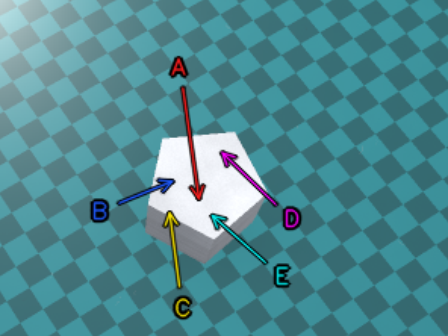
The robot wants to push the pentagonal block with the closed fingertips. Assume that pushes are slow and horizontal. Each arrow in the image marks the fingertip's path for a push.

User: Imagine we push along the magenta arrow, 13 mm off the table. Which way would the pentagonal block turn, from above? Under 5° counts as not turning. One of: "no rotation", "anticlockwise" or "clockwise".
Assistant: anticlockwise
